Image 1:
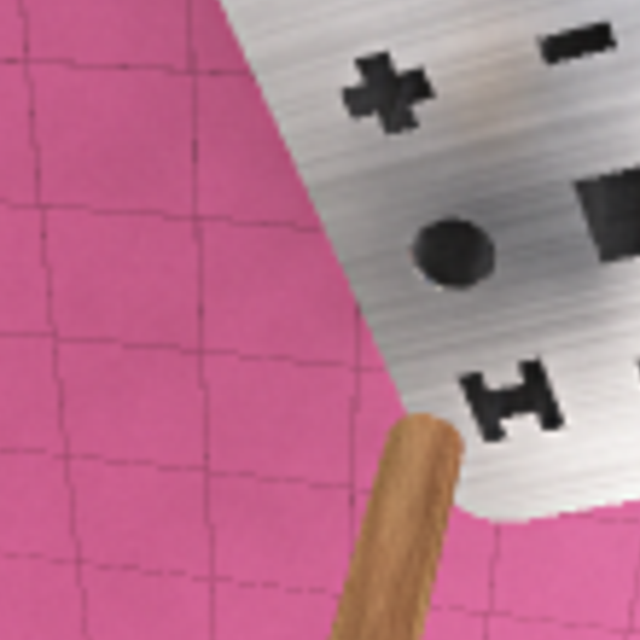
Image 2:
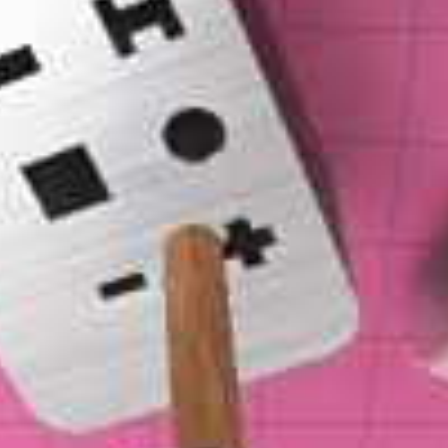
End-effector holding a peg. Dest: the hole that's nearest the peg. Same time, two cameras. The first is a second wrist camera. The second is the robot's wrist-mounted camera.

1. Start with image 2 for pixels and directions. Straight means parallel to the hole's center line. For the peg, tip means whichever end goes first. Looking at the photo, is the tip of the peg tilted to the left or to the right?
To the left.
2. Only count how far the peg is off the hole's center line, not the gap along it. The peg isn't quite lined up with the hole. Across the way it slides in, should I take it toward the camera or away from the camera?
away
